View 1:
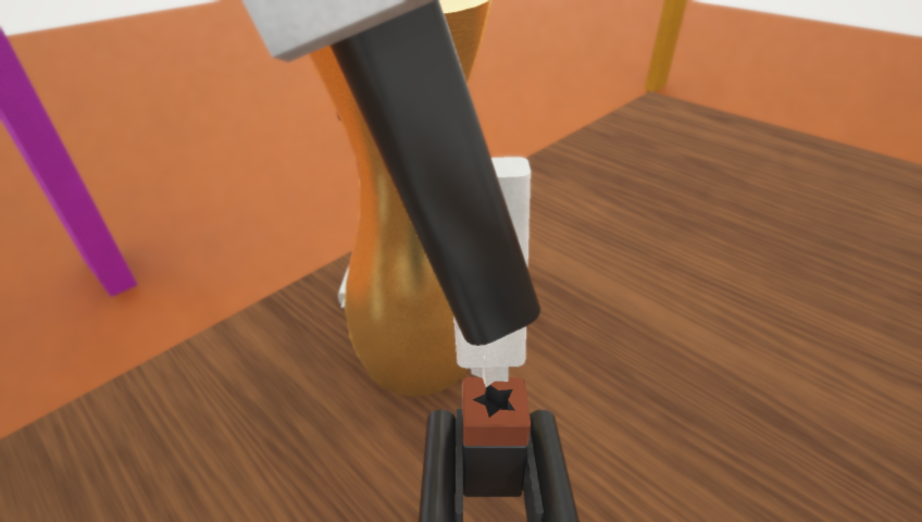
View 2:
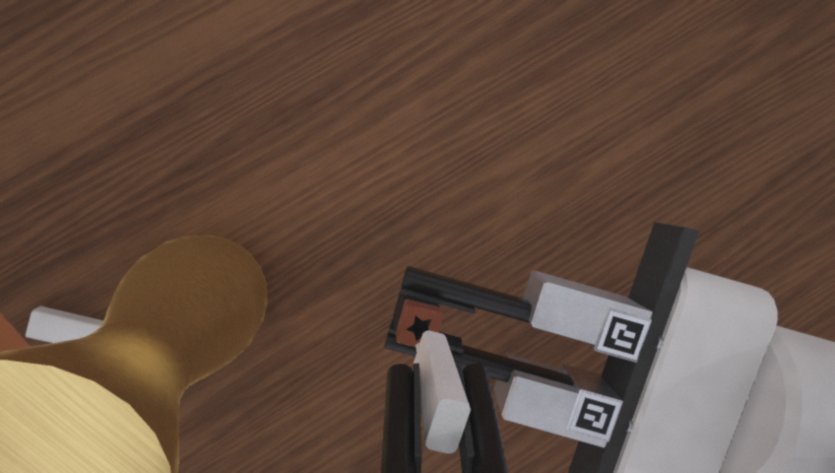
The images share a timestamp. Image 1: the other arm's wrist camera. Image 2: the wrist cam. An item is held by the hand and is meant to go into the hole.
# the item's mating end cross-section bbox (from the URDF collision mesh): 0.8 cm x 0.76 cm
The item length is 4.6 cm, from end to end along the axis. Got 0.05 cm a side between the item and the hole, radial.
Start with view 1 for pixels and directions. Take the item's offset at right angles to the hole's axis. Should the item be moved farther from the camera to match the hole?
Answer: Yes
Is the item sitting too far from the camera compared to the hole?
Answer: No
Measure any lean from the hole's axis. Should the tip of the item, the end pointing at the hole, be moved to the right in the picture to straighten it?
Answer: No
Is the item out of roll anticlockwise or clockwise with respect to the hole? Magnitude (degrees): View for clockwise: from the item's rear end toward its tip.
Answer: clockwise, 1 degree
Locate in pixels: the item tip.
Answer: [491, 373]
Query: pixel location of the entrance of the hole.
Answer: [495, 399]
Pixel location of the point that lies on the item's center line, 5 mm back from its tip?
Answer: [490, 356]
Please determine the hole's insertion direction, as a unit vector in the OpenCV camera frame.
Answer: [0.00, 0.83, 0.56]
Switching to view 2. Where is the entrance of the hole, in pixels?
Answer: [420, 328]
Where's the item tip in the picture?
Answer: [427, 343]
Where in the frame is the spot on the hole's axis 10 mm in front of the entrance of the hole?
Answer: [423, 338]
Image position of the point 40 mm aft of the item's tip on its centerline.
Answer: [444, 411]
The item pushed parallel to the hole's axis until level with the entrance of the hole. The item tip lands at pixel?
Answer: [424, 332]
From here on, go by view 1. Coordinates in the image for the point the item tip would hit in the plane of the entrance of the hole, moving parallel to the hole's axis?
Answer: [489, 406]
